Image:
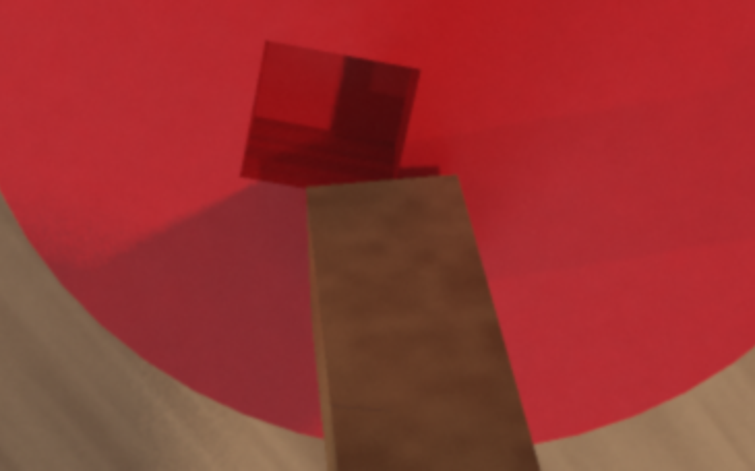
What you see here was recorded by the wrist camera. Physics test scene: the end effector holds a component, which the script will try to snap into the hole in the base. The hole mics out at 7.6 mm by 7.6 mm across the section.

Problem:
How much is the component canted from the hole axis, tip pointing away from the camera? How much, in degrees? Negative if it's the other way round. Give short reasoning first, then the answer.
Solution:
Tip at [383, 245]
10 mm back along its center line: [408, 378]
If it were straight, that would be at [373, 375]
The difference has a component of 1.0 px farther from the camera
At about 19.51 px/mm, that's 1.0 / 19.51 = 0.1 mm
Its tail end leans asin(0.1 / 10) = 1° that way, so its tip points closer to the camera
Final answer: -1

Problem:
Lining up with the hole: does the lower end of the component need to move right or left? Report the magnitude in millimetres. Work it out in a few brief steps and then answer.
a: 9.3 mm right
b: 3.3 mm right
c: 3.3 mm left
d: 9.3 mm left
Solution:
Tip at [383, 245], hole at [329, 123]
Gap along the axis ≈ 1.9 mm
Pushed straight in, it lands at [385, 225]
Its miss has a component of 67.3 px right
Scale that way ≈ 20.23 px/mm
Offset = 67.3 / 20.23 = 3.3 mm
Final answer: c

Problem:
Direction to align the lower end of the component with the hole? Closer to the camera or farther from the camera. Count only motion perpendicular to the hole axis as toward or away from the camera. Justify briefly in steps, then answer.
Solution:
Tip at [383, 245], hole at [329, 123]
Gap along the axis ≈ 1.9 mm
Pushed straight in, it lands at [385, 225]
Its miss has a component of 94.8 px farther from the camera
Scale that way ≈ 17.76 px/mm
Offset = 94.8 / 17.76 = 5.3 mm
Final answer: closer

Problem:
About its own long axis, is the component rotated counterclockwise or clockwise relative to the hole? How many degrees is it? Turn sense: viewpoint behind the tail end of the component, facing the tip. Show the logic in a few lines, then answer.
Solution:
Across its tip, its midline runs from [308, 252] to [457, 238]
Matched to the hole, that would run from [309, 239] to [455, 252]
So it's rolled about 12° counterclockwise
Final answer: 12° counterclockwise

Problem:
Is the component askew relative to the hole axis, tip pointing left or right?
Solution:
left

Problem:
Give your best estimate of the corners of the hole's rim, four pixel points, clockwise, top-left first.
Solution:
[265, 40], [421, 69], [390, 204], [239, 177]

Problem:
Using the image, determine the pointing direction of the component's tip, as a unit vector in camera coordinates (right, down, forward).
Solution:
[-0.16, -0.34, 0.93]

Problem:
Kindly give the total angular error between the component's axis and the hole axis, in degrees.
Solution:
9
